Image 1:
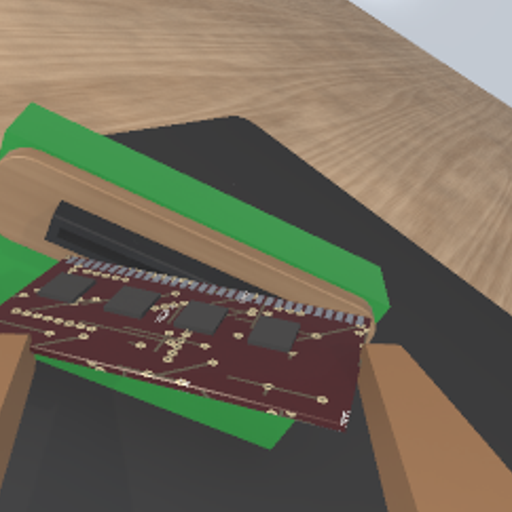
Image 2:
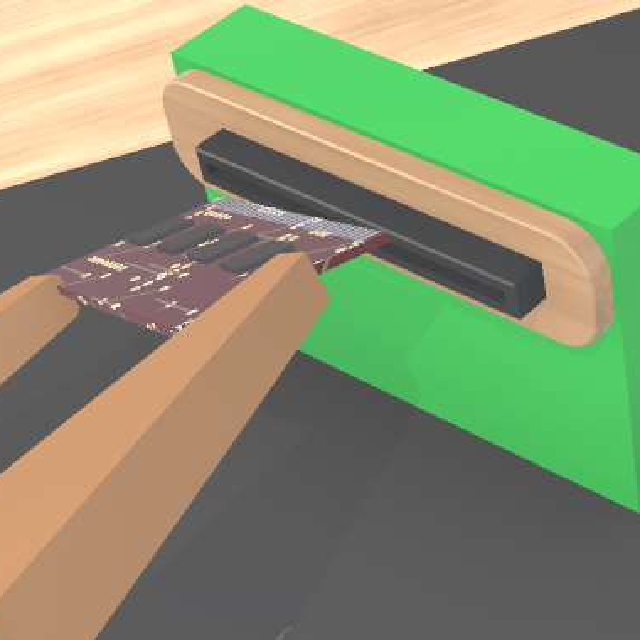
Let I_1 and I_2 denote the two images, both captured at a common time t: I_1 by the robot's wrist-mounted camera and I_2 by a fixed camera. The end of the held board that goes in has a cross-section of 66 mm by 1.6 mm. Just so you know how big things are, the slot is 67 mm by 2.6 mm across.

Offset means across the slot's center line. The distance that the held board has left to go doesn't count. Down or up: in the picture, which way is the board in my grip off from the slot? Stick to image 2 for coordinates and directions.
up
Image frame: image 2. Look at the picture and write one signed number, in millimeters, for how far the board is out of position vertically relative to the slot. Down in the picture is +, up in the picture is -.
-6.5 mm
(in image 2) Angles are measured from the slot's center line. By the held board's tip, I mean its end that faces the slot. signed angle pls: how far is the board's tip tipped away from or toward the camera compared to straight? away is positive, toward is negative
-11°
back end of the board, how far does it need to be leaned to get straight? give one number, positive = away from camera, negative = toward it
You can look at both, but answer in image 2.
-11°
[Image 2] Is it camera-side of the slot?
Yes.
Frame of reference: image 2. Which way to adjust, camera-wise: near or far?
Far.
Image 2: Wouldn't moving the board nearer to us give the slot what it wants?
No
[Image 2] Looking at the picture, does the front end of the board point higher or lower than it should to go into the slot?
lower
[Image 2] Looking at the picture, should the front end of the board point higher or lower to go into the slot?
higher
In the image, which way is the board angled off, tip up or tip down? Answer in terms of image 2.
Tip down
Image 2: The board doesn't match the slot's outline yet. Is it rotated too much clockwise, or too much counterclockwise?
It's rotated too much counterclockwise.
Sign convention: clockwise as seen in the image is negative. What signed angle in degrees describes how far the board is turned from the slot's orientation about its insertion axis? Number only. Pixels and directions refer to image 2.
23
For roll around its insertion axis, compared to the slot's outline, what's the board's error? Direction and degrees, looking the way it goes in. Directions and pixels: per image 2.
Counterclockwise 23°
